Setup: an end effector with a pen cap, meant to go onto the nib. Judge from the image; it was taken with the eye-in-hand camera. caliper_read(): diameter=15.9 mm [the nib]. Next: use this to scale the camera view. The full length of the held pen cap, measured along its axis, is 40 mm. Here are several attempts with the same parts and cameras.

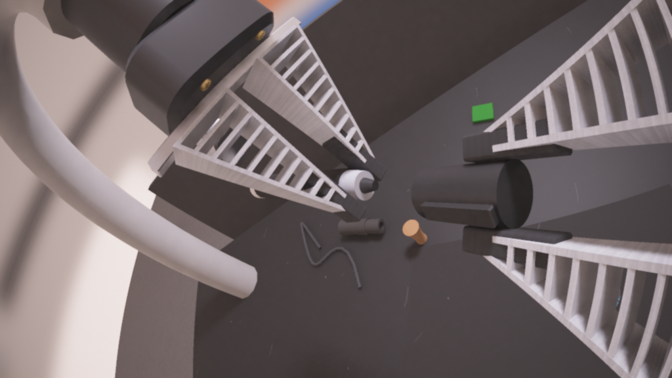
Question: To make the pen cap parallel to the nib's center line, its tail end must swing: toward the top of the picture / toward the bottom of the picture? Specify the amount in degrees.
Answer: Down, 1 degree
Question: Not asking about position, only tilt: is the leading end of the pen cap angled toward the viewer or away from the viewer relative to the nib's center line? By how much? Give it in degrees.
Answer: Away, 20 degrees

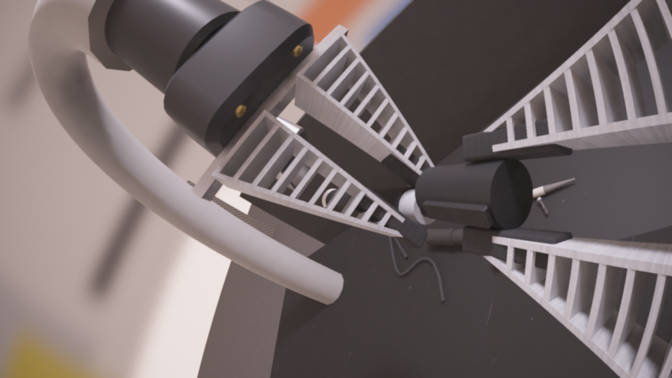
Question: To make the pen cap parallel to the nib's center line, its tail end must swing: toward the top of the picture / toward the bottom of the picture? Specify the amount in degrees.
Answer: Up, 1 degree
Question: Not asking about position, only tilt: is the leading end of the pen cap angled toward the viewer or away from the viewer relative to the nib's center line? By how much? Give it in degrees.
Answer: Away, 5 degrees

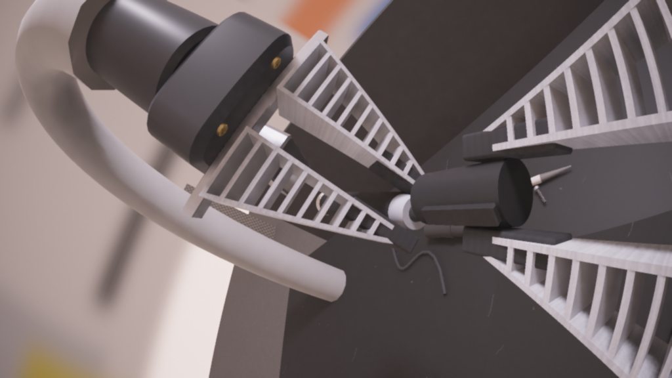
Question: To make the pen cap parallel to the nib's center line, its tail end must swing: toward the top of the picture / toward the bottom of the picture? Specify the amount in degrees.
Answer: Down, 4 degrees
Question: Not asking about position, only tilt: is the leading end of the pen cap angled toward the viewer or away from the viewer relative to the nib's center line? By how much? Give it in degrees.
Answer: Toward, 1 degree

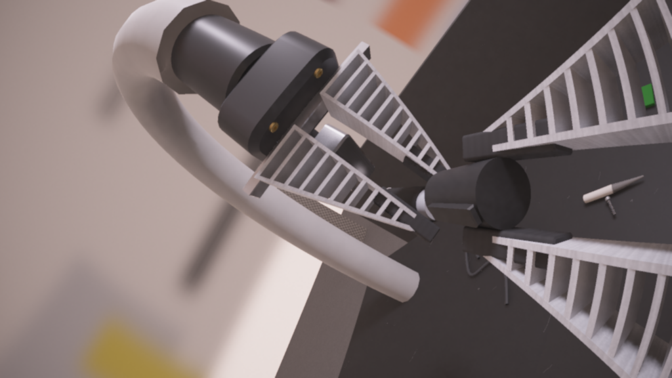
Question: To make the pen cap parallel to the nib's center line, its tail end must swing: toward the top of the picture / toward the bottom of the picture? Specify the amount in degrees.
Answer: Down, 1 degree
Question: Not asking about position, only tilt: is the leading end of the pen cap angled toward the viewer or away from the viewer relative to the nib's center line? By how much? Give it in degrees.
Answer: Toward, 1 degree

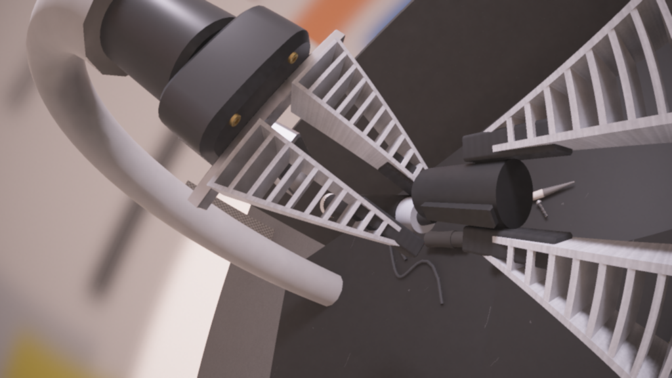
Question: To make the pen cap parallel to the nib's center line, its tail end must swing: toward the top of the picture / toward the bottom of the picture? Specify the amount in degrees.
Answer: 0 degrees
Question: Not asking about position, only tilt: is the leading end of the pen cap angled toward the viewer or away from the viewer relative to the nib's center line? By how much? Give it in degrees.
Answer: Away, 1 degree

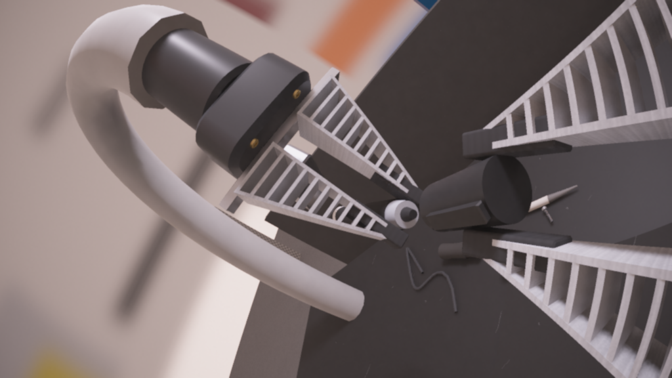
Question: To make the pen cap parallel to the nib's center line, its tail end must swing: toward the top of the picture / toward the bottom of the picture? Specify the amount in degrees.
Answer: Down, 5 degrees
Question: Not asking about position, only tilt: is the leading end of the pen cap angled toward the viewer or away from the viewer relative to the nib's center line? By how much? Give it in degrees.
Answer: Away, 6 degrees

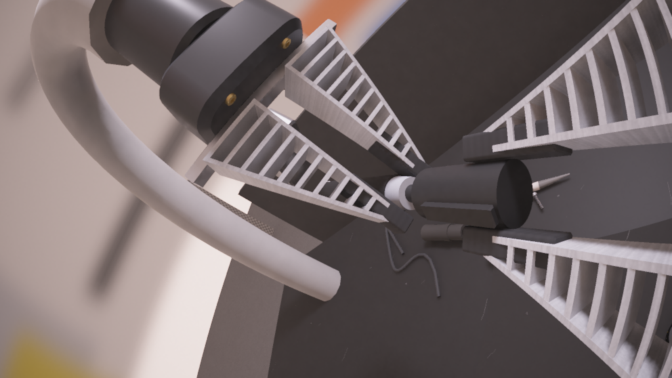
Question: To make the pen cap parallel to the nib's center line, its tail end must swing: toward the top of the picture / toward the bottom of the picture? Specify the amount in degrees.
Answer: 0 degrees
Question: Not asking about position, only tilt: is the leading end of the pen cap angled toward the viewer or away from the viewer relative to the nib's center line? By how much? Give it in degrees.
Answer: 0 degrees
